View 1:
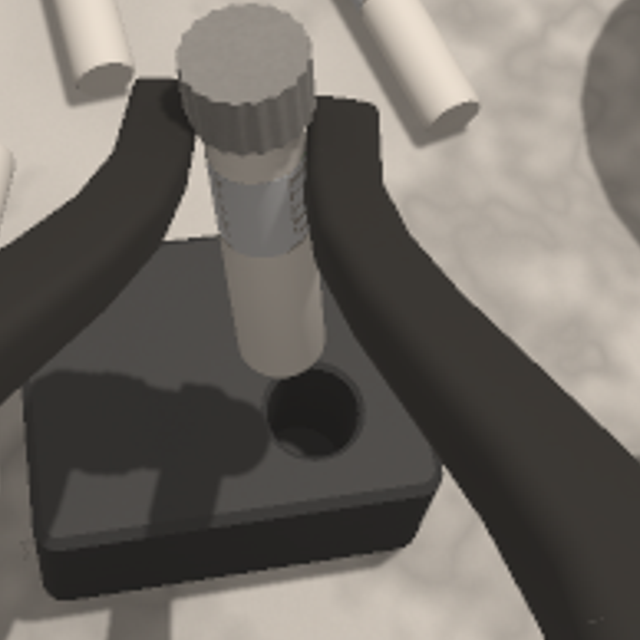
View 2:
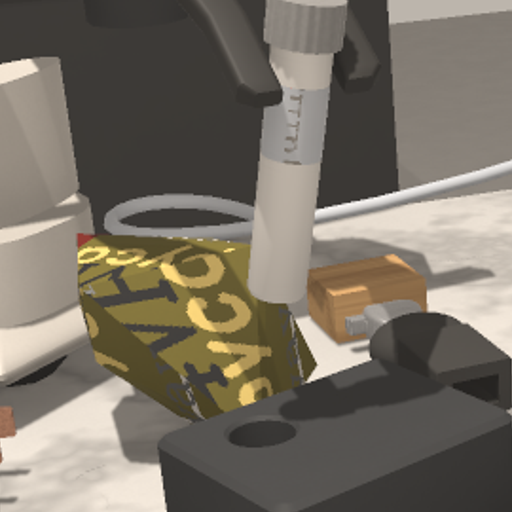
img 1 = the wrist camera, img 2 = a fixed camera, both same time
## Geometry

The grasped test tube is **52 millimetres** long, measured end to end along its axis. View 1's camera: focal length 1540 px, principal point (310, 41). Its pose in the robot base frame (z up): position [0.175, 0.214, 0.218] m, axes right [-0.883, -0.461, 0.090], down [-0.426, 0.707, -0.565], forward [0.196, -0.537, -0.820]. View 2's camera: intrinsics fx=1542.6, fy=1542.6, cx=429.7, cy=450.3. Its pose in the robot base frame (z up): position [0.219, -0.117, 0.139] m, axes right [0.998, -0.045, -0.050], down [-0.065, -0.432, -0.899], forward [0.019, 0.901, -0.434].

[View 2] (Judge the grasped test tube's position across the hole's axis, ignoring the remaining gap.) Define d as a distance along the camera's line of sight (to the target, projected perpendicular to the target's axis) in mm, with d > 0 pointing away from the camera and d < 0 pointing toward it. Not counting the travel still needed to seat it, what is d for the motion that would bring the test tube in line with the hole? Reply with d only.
-3.6

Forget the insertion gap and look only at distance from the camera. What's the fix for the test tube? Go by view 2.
Move it toward the camera.

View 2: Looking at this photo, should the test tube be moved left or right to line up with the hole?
It should be moved left.

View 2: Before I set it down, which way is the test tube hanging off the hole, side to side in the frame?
Right

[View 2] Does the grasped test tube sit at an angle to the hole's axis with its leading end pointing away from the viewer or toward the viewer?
Away

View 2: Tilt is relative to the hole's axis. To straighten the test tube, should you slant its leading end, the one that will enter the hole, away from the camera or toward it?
toward

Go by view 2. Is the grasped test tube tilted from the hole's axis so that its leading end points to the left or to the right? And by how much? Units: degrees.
Left, 10.8°

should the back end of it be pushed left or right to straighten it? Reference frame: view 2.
left
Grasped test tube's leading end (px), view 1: (282, 342)
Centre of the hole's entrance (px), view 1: (313, 410)
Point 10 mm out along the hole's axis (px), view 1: (320, 381)
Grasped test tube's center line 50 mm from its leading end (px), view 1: (245, 66)
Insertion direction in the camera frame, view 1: [-0.09, 0.56, 0.82]
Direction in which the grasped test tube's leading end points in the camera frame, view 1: [0.06, 0.67, 0.74]
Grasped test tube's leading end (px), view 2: (276, 292)
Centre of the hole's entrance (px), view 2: (262, 430)
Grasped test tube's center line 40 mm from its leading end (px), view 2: (300, 70)
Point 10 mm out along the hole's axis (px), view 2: (256, 380)
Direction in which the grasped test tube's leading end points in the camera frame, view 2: [-0.14, 0.87, 0.47]
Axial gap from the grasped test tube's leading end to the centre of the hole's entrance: 24.8 mm
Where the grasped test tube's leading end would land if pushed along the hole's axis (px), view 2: (288, 419)
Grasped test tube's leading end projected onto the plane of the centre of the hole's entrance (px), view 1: (268, 418)
